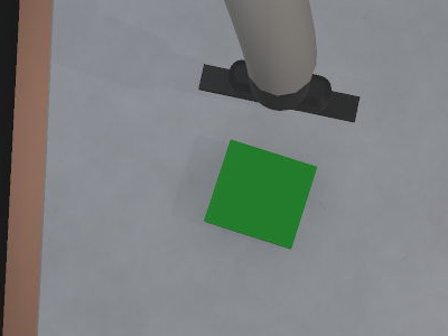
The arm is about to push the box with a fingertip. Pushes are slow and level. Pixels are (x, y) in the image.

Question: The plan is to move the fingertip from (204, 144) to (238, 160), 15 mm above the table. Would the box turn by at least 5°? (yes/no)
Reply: yes

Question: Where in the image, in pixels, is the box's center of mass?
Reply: (261, 195)

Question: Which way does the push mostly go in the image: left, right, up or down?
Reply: right
